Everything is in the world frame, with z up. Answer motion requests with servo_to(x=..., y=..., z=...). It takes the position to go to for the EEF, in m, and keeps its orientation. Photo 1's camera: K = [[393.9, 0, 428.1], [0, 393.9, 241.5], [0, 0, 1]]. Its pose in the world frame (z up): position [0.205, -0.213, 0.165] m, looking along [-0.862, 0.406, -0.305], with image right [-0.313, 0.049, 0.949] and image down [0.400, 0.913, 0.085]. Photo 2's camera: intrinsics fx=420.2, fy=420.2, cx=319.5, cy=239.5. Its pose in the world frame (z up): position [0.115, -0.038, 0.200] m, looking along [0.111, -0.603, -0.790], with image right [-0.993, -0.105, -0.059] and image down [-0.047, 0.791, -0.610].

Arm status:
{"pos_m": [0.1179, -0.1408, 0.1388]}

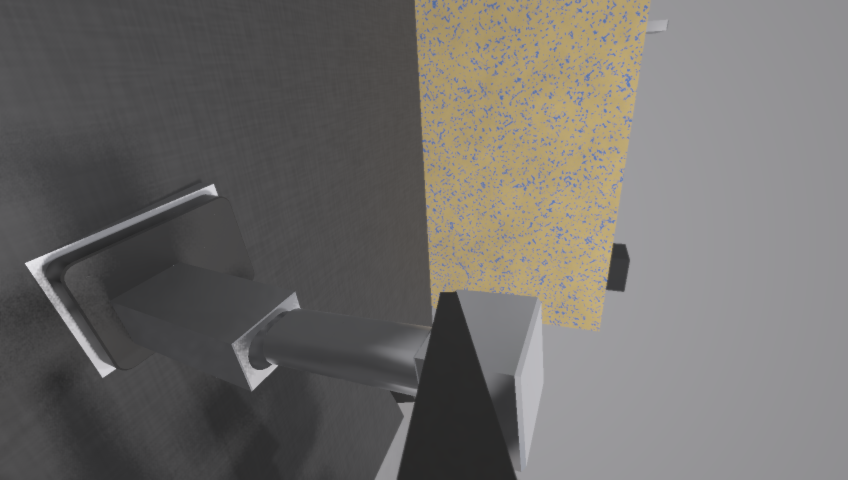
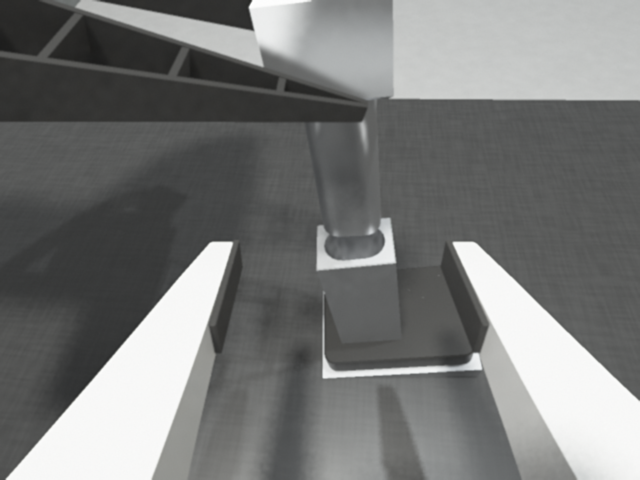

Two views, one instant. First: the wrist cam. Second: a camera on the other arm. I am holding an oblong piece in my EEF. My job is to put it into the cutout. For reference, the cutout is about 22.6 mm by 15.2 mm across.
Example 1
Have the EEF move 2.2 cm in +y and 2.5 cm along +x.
servo_to(x=0.1429, y=-0.1188, z=0.1388)
